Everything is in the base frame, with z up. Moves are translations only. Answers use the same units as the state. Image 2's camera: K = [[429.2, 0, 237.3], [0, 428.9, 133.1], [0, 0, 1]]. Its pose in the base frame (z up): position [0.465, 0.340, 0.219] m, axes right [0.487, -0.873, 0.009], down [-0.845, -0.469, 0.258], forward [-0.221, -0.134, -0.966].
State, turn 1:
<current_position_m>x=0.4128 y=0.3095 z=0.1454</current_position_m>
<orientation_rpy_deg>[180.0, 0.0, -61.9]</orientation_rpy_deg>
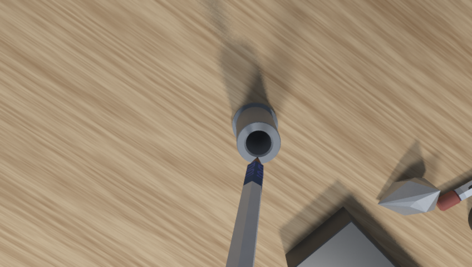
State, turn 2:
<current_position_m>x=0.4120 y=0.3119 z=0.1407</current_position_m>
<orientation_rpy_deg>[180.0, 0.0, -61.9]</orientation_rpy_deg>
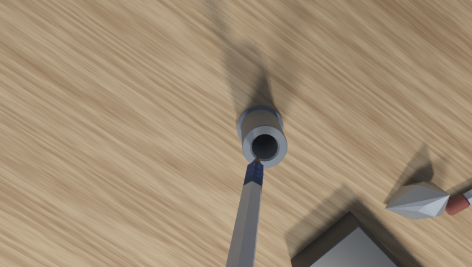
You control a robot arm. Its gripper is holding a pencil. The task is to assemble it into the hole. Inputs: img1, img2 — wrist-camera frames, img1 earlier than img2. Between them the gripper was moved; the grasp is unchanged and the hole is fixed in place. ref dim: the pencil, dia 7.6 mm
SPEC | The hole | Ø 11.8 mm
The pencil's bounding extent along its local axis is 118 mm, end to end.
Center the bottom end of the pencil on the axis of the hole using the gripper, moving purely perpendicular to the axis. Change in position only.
x=0.0054 y=-0.0009 z=0.0000

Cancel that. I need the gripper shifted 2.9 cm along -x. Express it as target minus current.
x=-0.0290 y=0.0000 z=0.0000

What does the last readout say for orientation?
[180.0, 0.0, -61.9]
